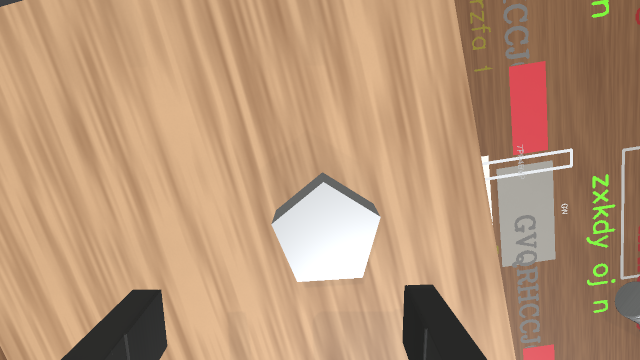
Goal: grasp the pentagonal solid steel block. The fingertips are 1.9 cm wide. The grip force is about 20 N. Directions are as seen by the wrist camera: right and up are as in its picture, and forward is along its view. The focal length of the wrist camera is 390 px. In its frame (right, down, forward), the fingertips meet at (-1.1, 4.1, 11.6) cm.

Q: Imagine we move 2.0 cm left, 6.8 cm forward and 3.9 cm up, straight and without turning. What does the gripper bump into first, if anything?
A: The pentagonal solid steel block

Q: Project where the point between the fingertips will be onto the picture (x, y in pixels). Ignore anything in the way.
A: (256, 184)

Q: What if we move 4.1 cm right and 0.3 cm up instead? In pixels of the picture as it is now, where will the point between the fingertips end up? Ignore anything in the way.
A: (420, 305)

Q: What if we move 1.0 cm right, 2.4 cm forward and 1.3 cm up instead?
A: (319, 256)

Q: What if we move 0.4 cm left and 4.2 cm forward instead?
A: (284, 279)

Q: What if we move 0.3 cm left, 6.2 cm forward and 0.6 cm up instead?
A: (289, 256)

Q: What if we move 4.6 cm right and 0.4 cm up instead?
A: (438, 303)
